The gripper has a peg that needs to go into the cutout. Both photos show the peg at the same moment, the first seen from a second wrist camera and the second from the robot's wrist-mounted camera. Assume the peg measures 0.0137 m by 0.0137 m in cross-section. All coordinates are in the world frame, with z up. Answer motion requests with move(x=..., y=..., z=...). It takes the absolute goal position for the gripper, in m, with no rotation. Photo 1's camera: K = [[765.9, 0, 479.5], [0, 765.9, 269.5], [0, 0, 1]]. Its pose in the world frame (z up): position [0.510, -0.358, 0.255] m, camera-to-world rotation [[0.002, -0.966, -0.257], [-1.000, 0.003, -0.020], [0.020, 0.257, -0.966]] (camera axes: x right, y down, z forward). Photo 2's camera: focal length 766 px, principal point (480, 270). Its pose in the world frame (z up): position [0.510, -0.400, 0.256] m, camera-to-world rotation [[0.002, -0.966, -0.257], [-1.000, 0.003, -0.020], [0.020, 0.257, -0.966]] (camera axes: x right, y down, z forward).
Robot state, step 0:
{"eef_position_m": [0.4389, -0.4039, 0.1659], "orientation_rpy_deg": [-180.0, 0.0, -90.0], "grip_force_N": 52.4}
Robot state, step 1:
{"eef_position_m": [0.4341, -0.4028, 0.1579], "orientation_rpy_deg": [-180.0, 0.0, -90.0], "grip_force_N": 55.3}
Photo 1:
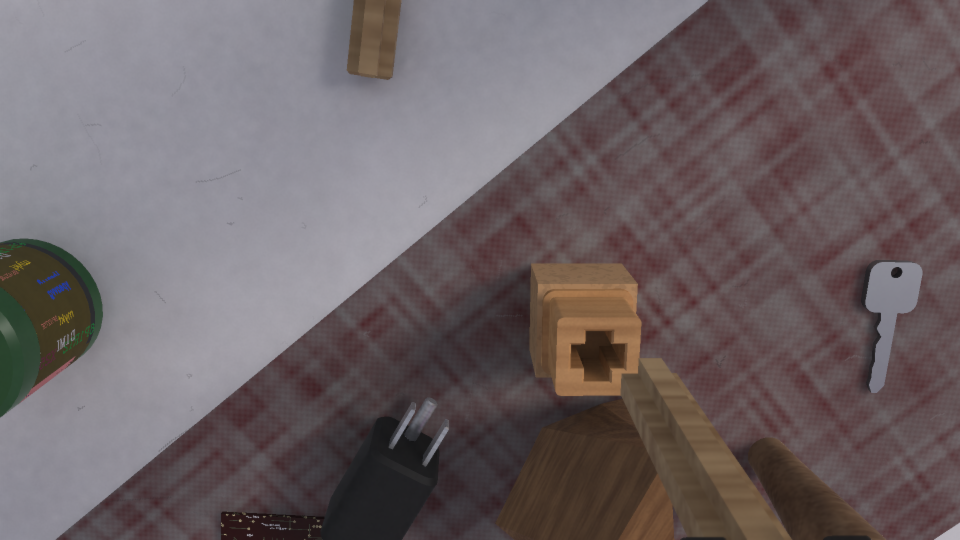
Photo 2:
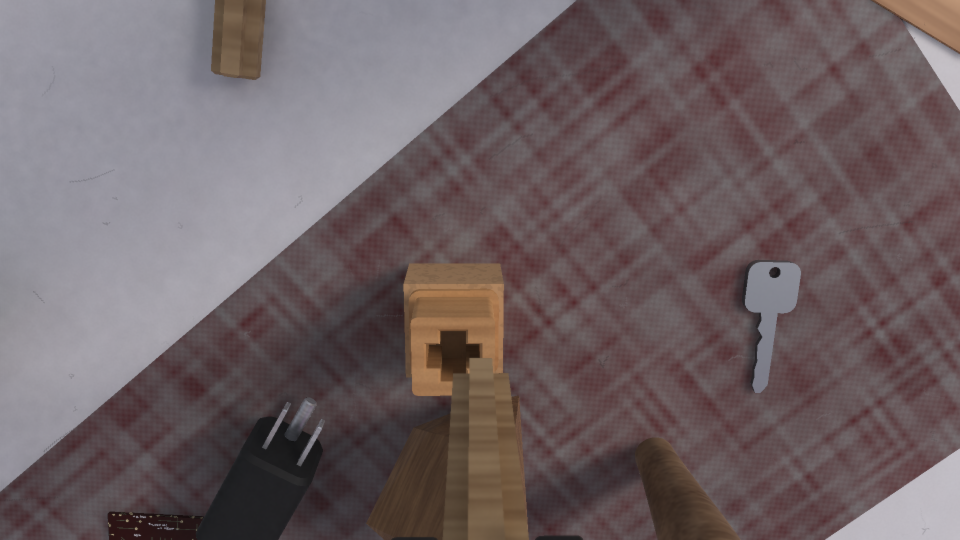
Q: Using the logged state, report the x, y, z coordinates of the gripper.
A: [0.4341, -0.4028, 0.1579]

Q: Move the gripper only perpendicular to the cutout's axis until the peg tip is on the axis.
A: move(x=0.4295, y=-0.3954, z=0.1579)

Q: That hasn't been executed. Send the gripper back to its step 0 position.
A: move(x=0.4389, y=-0.4039, z=0.1659)

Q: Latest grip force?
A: 55.3 N
